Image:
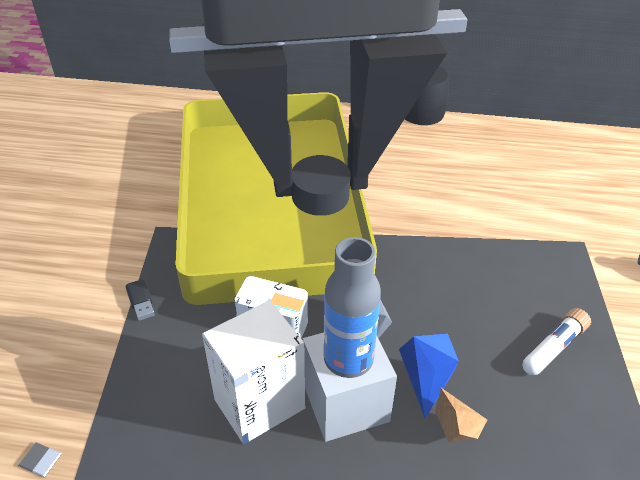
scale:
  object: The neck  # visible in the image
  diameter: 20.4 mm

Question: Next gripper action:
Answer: Tilt the grasped cap's tail end 2.2° farther from the camera, pivoting on its lower end. Move the grasped cap 18 mm right and 3 mm farther from the camera. Then guide it straight on.

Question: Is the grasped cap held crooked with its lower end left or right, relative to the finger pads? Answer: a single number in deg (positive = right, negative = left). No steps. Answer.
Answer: -0.2
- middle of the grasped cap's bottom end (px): [320, 195]
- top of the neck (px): [355, 250]
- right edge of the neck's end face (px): [374, 251]
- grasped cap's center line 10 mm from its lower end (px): [320, 179]
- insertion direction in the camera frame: [-0.01, 0.71, 0.70]
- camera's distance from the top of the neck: 33.7 cm
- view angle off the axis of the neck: 44.7°
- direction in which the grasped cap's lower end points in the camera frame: [-0.01, 0.69, 0.73]
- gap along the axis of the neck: 38 mm
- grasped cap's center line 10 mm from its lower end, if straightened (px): [320, 179]
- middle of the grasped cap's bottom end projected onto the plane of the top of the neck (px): [319, 253]
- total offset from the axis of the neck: 18 mm
